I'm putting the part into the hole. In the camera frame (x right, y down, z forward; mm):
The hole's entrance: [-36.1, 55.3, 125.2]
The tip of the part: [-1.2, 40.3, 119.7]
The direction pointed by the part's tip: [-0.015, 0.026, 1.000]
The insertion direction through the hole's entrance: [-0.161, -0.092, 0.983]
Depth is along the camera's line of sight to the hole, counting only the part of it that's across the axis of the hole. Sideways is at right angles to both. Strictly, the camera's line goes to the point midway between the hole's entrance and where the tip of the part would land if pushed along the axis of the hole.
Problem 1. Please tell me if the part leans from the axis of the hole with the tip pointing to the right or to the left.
right

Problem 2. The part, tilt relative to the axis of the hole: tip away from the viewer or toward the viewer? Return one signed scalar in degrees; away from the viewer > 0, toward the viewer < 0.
7

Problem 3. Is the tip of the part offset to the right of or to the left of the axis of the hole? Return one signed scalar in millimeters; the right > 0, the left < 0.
34

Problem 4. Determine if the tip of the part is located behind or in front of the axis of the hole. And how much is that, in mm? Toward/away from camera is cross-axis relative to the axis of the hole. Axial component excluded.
in front, 15 mm
